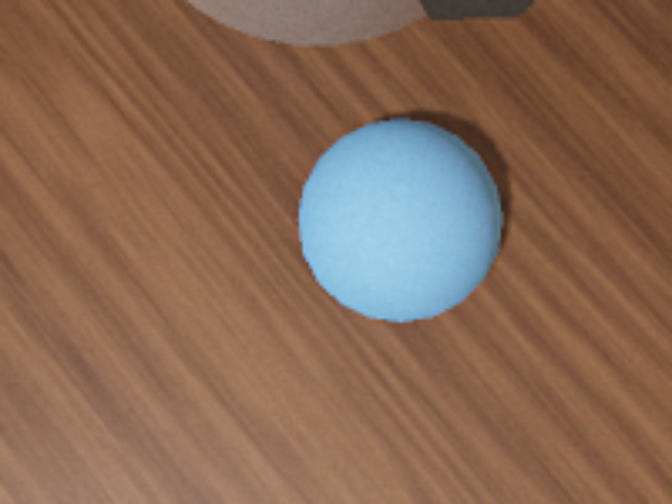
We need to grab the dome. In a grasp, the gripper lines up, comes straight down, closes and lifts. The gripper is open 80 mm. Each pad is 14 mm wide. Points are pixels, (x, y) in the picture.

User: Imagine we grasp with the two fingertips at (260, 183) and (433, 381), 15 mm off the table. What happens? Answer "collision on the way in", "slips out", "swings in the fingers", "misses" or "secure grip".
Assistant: slips out
